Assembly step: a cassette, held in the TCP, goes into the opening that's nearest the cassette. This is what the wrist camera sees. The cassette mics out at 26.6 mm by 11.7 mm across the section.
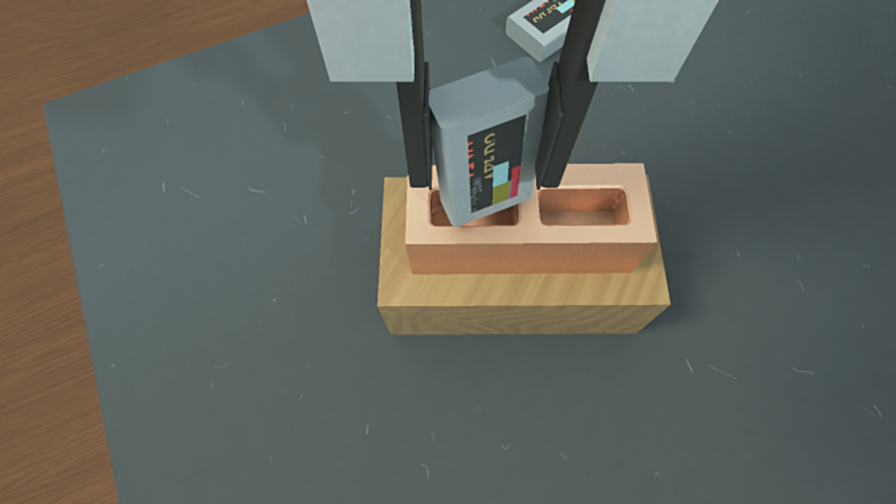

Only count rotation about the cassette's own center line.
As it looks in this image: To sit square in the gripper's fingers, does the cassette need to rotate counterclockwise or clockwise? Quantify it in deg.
Clockwise, 22°

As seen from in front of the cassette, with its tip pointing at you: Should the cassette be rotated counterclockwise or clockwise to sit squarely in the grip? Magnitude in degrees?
Counterclockwise, 22°

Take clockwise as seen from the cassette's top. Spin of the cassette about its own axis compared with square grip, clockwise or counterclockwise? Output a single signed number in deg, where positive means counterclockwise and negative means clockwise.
22
